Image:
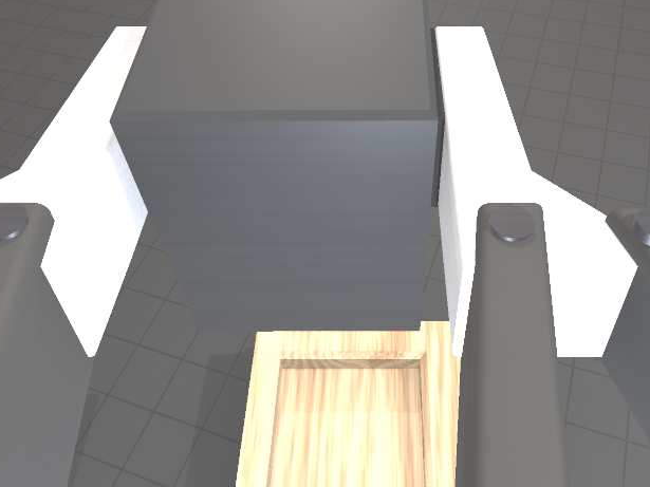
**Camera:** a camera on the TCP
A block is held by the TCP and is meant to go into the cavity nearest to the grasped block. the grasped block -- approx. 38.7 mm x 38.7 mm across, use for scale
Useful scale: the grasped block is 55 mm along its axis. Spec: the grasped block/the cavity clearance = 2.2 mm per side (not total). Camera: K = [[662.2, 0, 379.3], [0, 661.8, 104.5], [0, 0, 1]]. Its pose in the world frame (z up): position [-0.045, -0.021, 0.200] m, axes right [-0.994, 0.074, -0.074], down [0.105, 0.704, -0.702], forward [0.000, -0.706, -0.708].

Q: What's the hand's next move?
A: Move the block 0.0021 m right and 0.0069 m towards the camera. Then slide it straight in.

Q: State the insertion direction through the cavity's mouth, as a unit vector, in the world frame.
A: [0.07, -0.01, -1.00]

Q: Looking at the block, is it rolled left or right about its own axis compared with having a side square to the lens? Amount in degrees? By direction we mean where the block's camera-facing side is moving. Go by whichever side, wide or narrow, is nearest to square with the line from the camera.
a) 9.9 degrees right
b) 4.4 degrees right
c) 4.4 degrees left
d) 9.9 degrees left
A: d

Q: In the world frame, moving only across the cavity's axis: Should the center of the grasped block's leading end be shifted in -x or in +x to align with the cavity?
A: -x

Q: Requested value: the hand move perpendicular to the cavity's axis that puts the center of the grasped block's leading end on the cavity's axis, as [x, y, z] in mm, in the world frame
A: [-2.7, 6.7, -0.2]
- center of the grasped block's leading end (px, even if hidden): (317, 240)
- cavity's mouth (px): (347, 431)
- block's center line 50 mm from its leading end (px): (292, 44)
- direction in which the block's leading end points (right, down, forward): [0.00, 0.70, 0.71]
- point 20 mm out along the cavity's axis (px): (344, 403)
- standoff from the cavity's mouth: 0.0868 m
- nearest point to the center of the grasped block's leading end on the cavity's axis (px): (331, 269)
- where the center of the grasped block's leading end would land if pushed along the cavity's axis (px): (337, 407)
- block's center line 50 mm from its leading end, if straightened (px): (293, 44)
